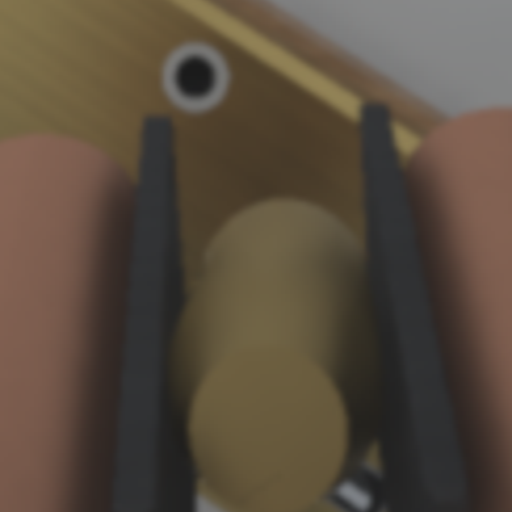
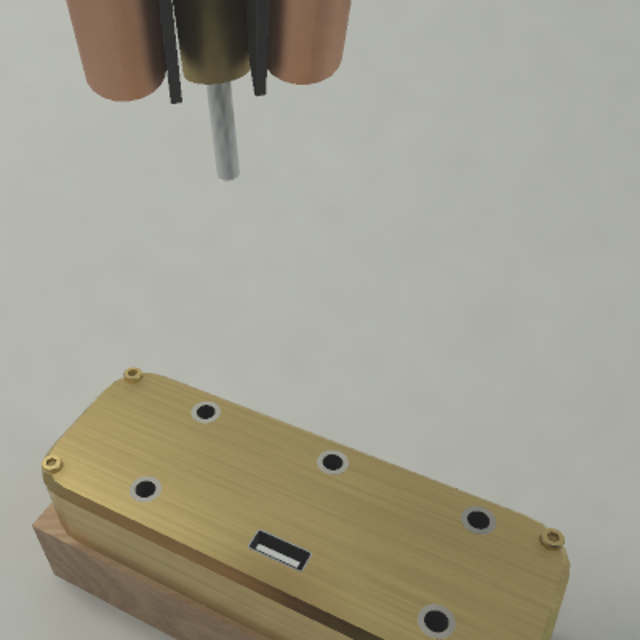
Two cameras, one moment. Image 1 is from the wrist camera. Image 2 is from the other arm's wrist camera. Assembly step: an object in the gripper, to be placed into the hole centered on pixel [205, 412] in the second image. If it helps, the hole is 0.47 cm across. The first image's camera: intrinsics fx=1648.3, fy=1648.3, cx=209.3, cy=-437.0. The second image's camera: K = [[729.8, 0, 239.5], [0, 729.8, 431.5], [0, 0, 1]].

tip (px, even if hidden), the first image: [292, 239]
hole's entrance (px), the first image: [195, 77]
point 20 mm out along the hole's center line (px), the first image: [190, 101]
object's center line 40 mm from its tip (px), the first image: [273, 386]
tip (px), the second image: [228, 177]
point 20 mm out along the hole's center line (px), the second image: [199, 351]
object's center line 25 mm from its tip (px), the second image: [211, 21]
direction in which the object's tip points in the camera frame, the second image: [0.09, 0.68, 0.73]
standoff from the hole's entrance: 64.1 mm
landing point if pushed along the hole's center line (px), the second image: [242, 421]
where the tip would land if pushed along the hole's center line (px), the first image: [274, 113]
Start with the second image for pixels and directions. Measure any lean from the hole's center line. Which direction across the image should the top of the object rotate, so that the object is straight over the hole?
Right
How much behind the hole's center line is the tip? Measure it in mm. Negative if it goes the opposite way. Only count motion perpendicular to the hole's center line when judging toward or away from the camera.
-4.0
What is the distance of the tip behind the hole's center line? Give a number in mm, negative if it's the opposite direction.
-4.0
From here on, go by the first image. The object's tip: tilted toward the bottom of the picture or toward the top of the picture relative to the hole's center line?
down
